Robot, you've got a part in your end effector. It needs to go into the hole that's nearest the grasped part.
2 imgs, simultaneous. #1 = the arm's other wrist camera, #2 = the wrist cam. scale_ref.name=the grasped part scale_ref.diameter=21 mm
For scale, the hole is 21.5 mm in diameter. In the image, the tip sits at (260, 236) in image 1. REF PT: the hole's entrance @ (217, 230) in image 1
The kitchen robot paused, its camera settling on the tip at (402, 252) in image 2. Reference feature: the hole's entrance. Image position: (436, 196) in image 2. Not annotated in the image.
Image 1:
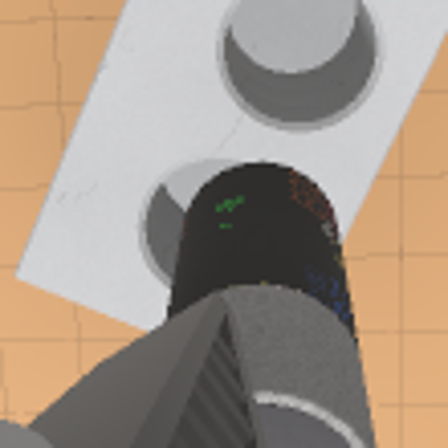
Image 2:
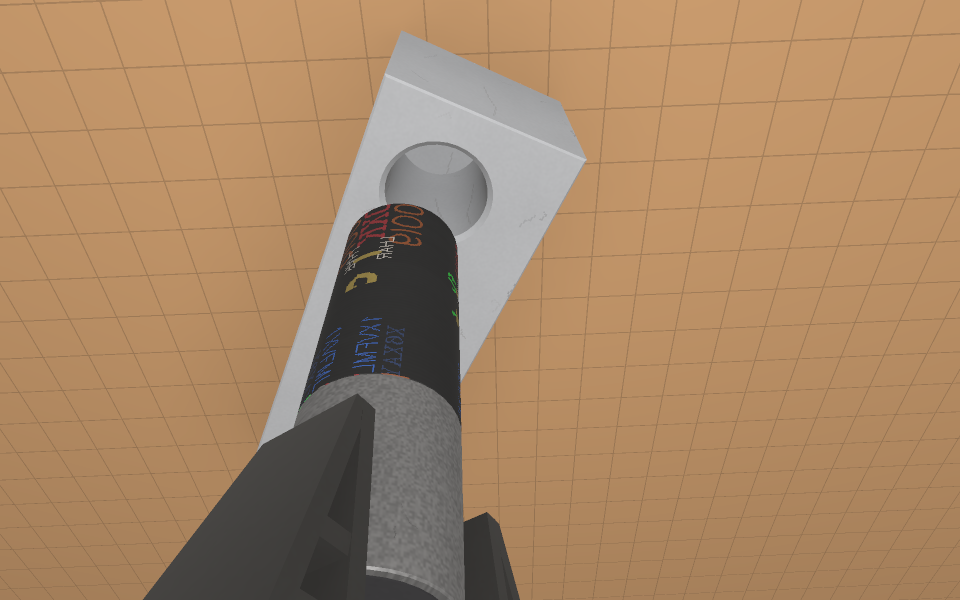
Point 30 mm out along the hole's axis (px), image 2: (430, 274)
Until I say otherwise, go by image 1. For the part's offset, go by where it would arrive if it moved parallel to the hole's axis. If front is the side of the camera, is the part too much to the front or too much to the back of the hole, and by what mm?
Too much to the front, 4.5 mm.
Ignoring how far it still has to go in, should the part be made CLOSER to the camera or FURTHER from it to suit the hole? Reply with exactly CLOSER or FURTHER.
FURTHER
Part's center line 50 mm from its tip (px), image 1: (259, 400)
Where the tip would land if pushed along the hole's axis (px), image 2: (408, 215)
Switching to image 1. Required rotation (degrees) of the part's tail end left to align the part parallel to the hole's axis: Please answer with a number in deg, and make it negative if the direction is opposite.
-1
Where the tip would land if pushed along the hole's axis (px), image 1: (259, 202)
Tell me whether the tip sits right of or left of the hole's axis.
Right
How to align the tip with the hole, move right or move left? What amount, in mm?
Left, 6.0 mm
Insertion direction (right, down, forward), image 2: [-0.03, -0.57, 0.82]
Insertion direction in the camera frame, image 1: [0.03, -0.33, 0.94]
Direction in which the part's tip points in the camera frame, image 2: [-0.04, -0.57, 0.82]
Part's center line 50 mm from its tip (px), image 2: (375, 462)
